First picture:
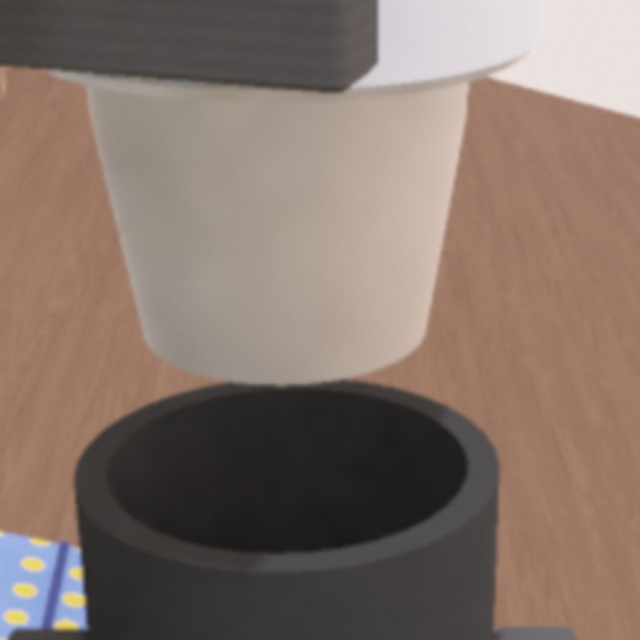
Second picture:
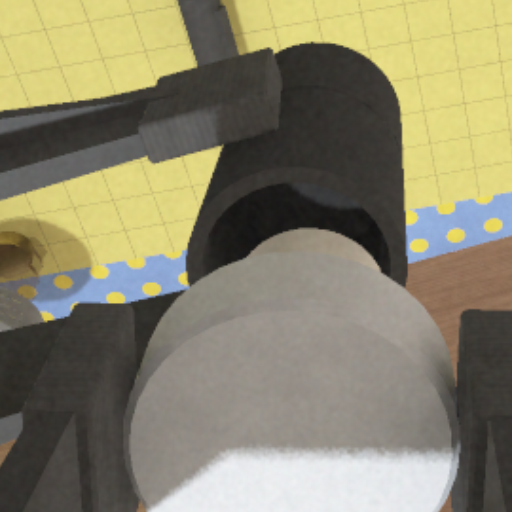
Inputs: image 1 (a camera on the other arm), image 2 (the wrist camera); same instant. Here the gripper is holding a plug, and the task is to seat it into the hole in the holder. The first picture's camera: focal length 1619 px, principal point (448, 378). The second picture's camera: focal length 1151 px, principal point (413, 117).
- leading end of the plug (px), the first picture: (286, 327)
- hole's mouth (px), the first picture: (289, 462)
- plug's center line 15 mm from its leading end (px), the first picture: (281, 136)
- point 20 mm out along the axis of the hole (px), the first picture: (282, 217)
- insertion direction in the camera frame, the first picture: [-0.02, 0.91, 0.41]
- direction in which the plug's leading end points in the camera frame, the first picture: [-0.02, 0.91, 0.41]
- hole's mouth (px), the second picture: (297, 269)
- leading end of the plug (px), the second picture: (310, 297)
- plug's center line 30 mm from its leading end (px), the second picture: (294, 425)
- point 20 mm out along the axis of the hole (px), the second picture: (286, 339)
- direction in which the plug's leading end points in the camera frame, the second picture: [-0.02, -0.34, 0.94]
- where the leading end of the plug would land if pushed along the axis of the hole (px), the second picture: (314, 263)
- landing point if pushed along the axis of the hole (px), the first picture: (289, 446)
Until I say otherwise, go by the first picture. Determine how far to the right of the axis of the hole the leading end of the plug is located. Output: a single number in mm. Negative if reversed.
0.0
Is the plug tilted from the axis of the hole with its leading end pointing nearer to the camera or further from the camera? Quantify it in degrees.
0.0°
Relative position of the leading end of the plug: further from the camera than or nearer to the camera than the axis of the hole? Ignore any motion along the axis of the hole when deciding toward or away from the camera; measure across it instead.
further
